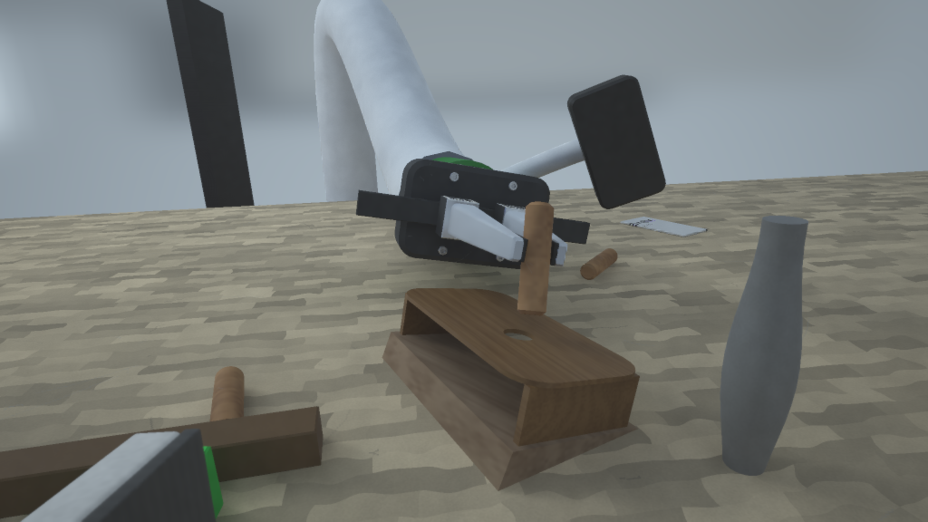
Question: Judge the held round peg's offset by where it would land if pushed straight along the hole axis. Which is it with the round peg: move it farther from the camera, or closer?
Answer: Move it closer to the camera, 4.3 mm.
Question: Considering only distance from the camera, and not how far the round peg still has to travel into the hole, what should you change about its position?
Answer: Move it closer to the camera
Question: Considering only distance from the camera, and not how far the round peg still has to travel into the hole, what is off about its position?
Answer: It is too far from the camera
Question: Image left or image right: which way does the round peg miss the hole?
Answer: Image right
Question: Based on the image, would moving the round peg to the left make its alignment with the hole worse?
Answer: No
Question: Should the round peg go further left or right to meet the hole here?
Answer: left
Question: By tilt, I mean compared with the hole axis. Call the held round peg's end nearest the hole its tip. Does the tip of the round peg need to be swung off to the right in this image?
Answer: No.
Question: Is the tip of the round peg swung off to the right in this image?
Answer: Yes.
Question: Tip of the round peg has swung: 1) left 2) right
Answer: 2
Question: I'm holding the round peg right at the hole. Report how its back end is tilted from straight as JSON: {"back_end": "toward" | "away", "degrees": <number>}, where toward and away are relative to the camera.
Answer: {"back_end": "away", "degrees": 16}
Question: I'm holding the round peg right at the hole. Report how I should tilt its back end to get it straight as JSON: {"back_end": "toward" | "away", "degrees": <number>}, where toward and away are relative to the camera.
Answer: {"back_end": "toward", "degrees": 16}
